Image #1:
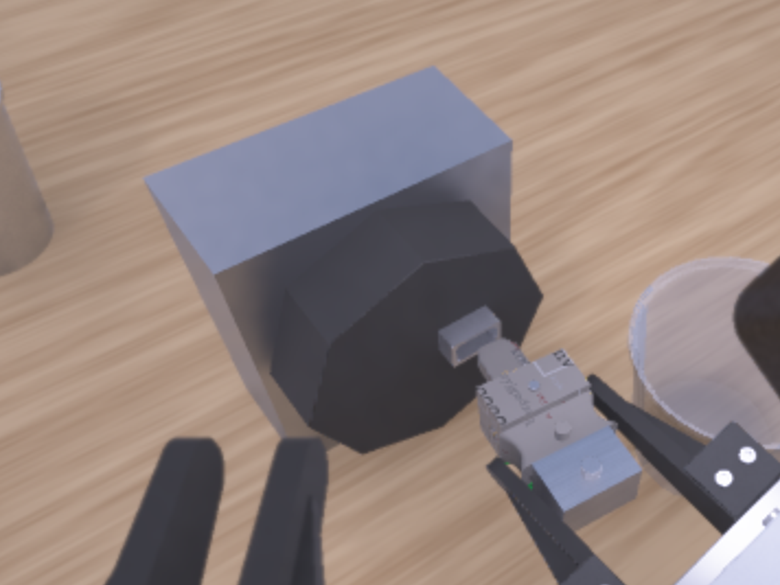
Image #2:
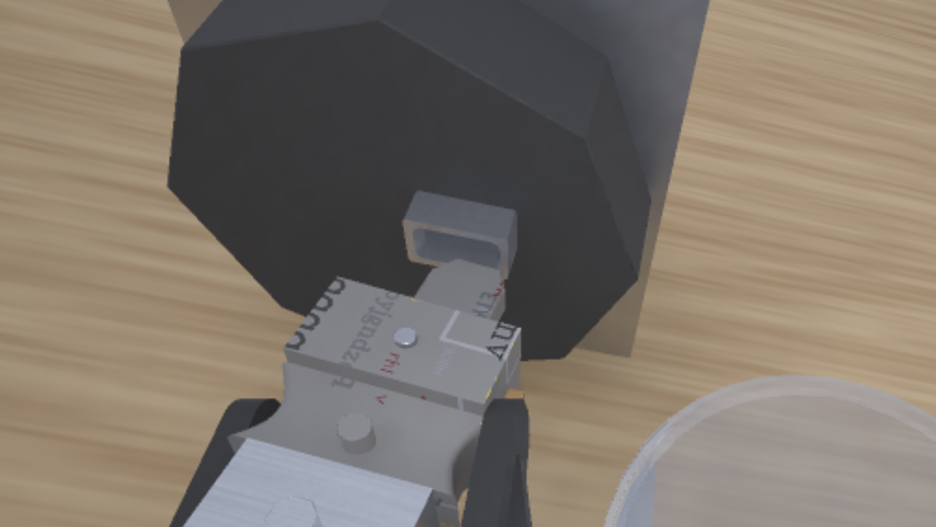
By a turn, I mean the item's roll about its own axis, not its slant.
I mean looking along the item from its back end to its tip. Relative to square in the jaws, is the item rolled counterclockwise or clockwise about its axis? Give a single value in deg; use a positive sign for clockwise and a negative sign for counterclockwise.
11
